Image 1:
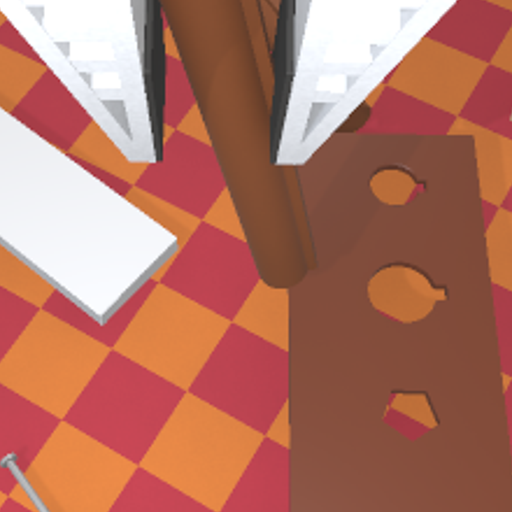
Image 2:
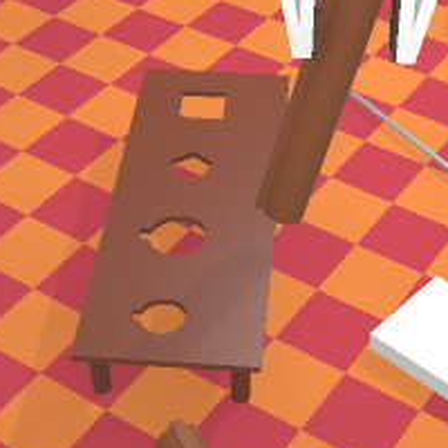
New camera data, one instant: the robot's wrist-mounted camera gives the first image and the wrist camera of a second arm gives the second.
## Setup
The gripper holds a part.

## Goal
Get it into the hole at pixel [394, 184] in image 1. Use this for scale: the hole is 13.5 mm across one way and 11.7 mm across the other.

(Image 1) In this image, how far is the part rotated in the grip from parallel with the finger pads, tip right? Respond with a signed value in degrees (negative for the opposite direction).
13
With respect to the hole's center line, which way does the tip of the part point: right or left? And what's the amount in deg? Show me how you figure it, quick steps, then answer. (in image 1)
Tip at (283, 266)
50 mm back along its center line: (239, 122)
If it were straight, that would be at (311, 115)
The difference has a component of 66.9 px left
At about 6.0 px/mm, that's 66.9 / 6.0 = 11.2 mm
Its top leans asin(11.2 / 50) = 13° that way, so its tip points right
Final answer: Right, 13°
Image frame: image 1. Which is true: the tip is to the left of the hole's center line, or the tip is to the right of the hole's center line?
Left
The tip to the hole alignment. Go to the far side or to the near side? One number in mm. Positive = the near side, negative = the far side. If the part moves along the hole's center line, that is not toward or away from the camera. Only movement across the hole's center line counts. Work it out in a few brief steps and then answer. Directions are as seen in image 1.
Image 1: tip at (283, 266), hole at (394, 184)
Image 2: tip at (283, 210), hole at (162, 315)
Let g be the gap along the axis, d the offset away from image 1's camera, and s the offset to the right in image 1
s ≈ -19.4 mm
In image 1 it looks -23.7 mm out along the axis: 0.6 g + 0.8 d + 0.06 s = -23.7
In image 2 it looks 25.1 mm out along the axis: 0.69 g - 0.65 d + 0.32 s = 25.1
Solving: g = 11.0 mm, d = -36.4 mm
Final answer: -36.4
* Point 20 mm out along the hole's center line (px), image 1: (414, 131)
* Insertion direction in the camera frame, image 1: [0.03, 0.39, 0.92]
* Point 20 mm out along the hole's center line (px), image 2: (158, 258)
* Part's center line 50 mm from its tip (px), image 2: (336, 59)
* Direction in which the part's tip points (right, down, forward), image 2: [-0.25, 0.73, 0.64]
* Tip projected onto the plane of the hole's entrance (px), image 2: (282, 240)
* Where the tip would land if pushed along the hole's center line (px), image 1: (278, 289)
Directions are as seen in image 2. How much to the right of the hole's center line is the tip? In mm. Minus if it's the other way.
31.6
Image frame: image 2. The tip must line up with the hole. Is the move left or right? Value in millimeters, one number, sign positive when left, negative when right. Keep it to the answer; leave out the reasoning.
31.6
